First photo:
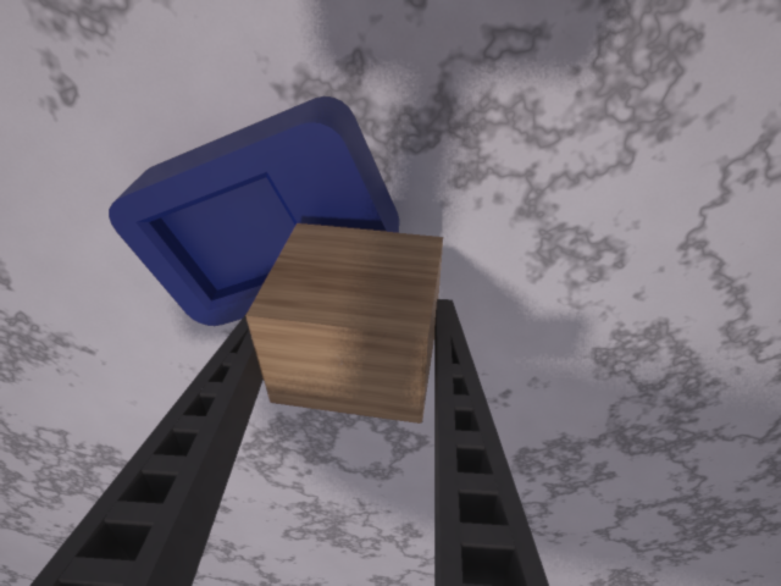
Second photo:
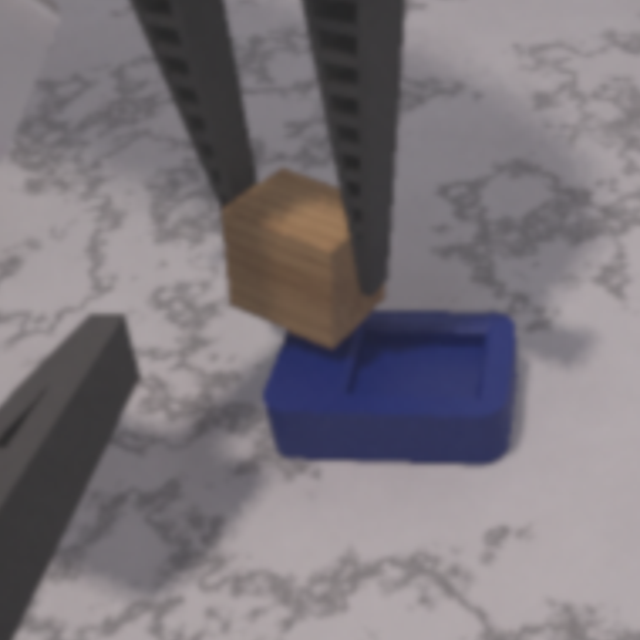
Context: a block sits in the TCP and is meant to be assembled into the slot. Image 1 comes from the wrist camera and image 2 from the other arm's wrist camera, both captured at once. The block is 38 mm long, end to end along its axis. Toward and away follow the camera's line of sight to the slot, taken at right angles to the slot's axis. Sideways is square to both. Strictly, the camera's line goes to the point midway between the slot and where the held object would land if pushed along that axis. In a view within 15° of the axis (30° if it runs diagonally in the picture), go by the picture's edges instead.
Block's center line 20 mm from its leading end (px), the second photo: [306, 253]
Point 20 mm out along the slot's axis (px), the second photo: [410, 307]
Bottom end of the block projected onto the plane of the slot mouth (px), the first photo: [373, 259]
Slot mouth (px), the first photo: [234, 248]
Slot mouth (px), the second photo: [416, 358]
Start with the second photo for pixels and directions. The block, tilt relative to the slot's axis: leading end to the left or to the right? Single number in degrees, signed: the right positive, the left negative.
-6.8
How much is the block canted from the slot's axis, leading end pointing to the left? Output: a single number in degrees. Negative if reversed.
6.8
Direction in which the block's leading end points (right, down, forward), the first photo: [0.16, -0.66, 0.73]
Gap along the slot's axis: 7.1 mm
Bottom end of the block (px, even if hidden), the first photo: [371, 273]
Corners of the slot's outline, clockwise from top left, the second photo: [362, 325], [485, 328], [475, 393], [343, 390]
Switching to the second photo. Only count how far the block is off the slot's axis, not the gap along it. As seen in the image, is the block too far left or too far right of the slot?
Too far left
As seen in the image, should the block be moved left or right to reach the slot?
Right
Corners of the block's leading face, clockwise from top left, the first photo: [301, 224], [440, 237], [434, 317], [312, 303]
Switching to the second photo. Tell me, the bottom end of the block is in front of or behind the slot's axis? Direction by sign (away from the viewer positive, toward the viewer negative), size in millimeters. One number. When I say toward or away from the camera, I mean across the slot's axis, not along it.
27.2
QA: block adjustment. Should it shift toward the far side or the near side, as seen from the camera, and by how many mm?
Near side, 27.2 mm
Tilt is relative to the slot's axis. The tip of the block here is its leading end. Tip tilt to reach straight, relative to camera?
1.6° toward the camera.
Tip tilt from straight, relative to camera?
1.6° away from the camera.
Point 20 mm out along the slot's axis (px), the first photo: [211, 290]
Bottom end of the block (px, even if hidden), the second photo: [308, 304]
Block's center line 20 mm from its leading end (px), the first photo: [356, 322]
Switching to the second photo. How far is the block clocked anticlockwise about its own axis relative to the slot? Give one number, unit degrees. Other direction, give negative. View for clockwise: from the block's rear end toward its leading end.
-22.3
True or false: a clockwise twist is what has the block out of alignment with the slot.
True
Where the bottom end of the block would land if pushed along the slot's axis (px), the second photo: [311, 321]
